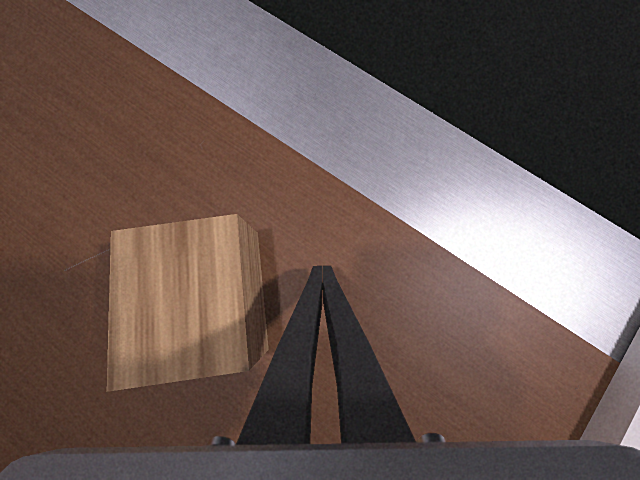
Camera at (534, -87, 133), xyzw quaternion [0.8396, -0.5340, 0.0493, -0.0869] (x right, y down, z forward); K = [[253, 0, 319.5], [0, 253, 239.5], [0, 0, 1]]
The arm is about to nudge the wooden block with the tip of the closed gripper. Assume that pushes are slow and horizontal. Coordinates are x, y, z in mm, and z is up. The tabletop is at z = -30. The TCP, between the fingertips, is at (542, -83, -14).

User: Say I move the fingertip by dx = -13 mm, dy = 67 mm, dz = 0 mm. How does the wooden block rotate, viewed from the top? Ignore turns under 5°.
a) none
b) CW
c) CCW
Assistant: c
